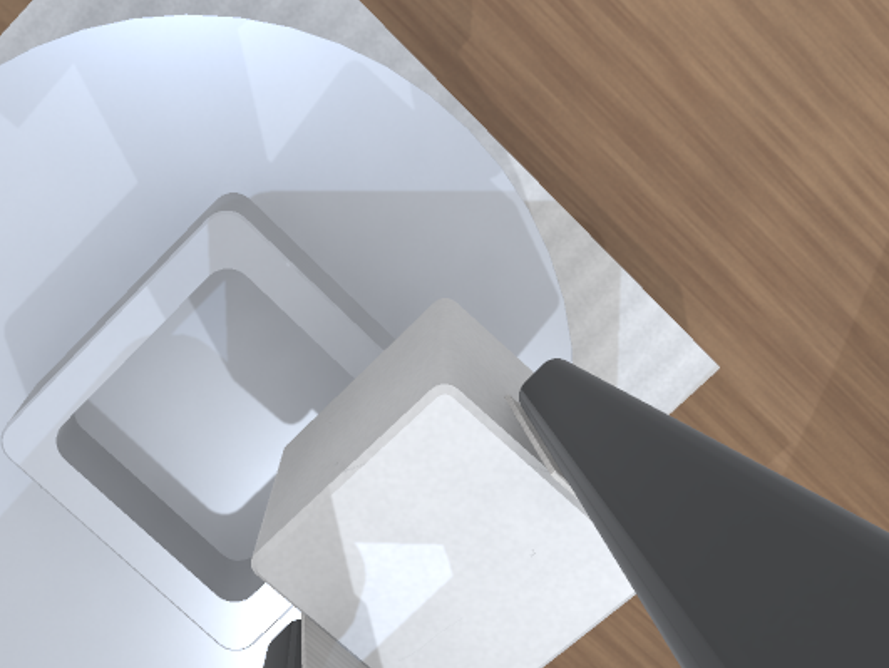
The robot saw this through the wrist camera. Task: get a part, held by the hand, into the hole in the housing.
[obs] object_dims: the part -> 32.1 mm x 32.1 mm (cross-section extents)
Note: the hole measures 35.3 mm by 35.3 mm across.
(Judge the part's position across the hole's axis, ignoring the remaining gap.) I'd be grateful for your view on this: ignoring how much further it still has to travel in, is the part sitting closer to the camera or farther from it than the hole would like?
farther
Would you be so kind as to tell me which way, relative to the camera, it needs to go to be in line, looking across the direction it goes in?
Toward the camera
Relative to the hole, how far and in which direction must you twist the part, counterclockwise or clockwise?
Twist it 2° clockwise.
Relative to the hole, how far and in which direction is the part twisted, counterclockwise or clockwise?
It's twisted 2° counterclockwise.
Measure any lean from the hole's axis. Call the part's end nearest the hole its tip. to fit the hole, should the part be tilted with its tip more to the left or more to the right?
left
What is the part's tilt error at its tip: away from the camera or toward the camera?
The tip is off by 6° toward the camera.
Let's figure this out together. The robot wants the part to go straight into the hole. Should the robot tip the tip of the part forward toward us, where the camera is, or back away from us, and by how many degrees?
Back away from us, 6 degrees.
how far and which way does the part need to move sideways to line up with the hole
28.4 mm left
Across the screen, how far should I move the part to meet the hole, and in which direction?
28.4 mm to the left
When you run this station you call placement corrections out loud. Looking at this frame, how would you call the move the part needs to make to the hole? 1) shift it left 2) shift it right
1
